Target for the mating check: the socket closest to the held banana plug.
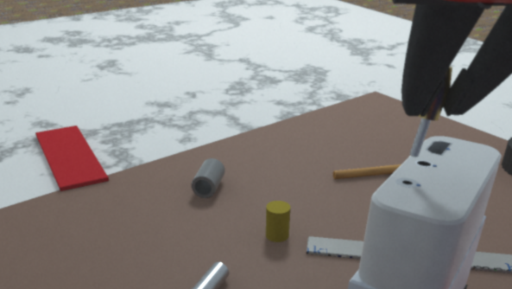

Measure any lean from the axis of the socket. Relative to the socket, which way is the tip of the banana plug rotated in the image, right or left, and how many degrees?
Left, 7 degrees

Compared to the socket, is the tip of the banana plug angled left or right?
Left.

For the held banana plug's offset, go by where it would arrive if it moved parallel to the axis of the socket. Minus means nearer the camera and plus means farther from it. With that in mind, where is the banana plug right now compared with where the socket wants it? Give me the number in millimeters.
+5.7 mm

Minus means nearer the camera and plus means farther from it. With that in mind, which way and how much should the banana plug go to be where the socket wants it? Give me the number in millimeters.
-5.7 mm
